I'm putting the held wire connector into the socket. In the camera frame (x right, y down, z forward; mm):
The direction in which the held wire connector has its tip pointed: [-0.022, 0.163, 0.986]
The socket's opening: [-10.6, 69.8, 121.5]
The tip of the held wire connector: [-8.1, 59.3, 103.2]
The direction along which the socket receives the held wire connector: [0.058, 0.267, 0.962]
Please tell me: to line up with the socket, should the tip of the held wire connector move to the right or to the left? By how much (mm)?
left, 3.7 mm
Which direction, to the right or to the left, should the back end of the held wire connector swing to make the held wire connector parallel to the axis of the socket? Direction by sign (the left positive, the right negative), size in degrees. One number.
5
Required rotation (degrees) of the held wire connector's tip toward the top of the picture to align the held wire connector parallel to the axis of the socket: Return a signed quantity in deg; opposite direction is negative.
-6
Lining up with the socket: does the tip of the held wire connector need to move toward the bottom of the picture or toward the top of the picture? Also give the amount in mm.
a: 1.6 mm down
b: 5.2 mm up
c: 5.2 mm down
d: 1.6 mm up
c
